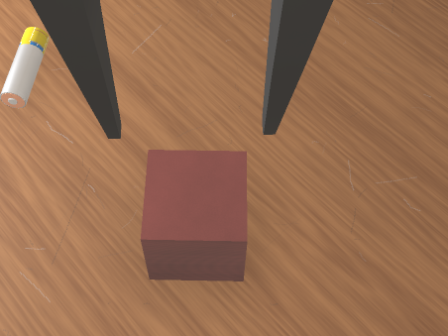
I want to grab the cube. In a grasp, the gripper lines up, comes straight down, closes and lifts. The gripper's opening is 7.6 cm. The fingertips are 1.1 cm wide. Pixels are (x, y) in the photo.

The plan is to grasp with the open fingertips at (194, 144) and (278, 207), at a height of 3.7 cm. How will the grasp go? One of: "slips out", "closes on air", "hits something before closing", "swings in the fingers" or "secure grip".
slips out
